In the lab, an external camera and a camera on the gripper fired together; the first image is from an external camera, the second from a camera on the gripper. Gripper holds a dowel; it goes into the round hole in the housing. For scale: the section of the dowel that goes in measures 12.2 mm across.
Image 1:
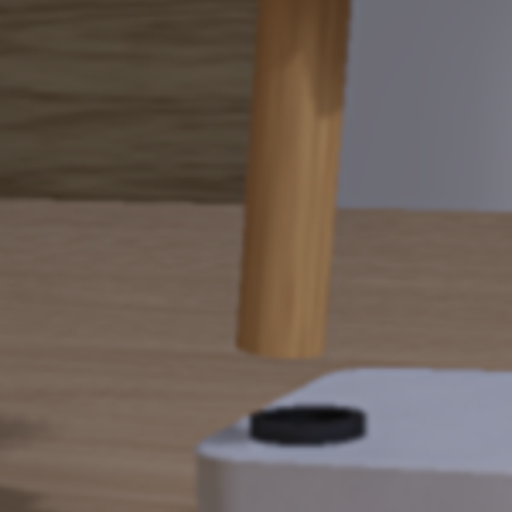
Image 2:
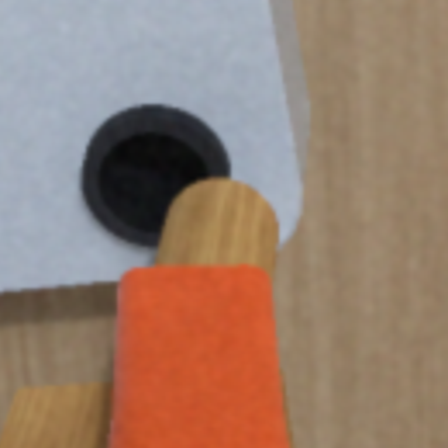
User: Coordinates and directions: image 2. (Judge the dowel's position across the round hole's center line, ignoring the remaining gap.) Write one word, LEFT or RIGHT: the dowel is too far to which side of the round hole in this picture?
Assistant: RIGHT
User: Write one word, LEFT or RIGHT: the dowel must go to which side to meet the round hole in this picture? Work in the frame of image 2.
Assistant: LEFT
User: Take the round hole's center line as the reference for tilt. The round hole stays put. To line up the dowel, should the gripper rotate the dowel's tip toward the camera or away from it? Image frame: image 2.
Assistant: Rotate the tip 6.2° toward the camera.
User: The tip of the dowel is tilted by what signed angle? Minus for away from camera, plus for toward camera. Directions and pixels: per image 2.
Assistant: -6.2°
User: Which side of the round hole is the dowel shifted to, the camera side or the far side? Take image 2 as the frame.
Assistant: The camera side, 2.2 mm.
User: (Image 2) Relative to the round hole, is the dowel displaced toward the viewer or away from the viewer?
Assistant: Toward the viewer
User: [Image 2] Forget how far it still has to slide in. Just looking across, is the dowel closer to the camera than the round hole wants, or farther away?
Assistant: closer
